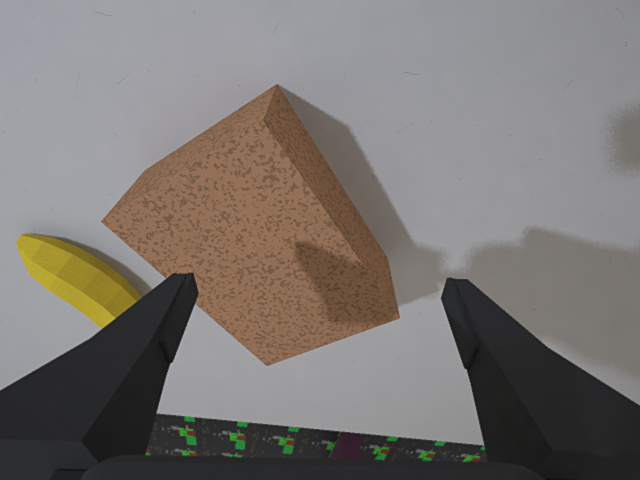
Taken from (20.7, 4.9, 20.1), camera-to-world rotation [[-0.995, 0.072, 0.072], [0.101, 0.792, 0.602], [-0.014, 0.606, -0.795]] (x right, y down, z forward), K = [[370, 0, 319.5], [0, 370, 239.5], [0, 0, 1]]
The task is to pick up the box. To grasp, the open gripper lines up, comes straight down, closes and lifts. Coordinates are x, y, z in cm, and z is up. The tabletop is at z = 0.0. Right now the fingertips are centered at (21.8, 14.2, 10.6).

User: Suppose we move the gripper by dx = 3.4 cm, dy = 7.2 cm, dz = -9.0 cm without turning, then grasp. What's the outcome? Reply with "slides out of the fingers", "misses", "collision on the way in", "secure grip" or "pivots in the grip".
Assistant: collision on the way in
